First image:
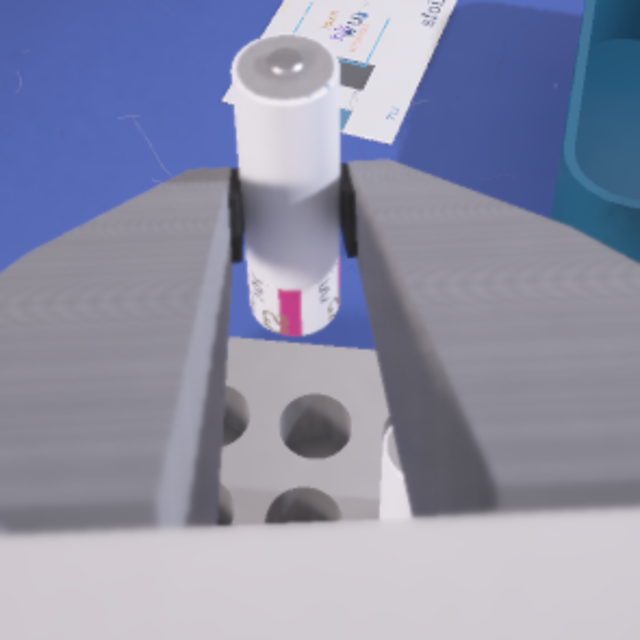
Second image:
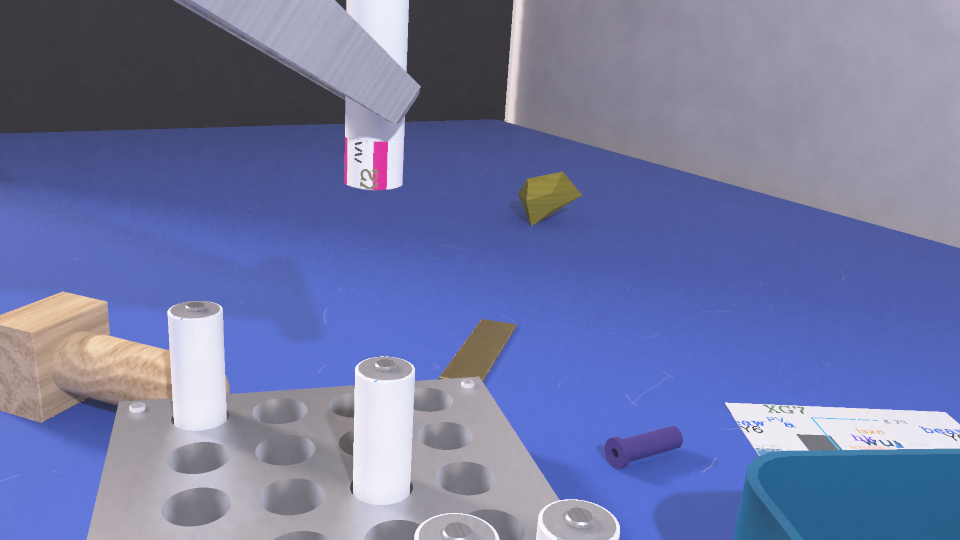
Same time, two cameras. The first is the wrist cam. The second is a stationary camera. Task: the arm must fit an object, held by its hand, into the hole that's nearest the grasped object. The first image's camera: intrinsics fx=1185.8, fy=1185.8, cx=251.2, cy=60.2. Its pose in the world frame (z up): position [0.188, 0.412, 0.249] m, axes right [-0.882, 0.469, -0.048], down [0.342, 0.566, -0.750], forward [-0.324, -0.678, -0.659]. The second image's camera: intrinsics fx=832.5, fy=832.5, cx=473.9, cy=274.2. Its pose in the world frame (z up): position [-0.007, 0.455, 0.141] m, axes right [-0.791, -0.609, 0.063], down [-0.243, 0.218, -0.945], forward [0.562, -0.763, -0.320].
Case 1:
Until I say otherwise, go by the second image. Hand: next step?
It's lined up and straight, so guide it straight in.
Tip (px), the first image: (294, 300)
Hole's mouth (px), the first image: (304, 523)
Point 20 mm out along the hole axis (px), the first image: (302, 471)
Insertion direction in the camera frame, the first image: [0.05, 0.75, 0.66]
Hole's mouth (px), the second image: (367, 442)
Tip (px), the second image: (373, 184)
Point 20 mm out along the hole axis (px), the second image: (369, 376)
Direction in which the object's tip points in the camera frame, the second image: [-0.06, 0.95, 0.32]
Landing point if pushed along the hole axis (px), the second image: (367, 442)
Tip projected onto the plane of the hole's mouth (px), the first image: (303, 523)
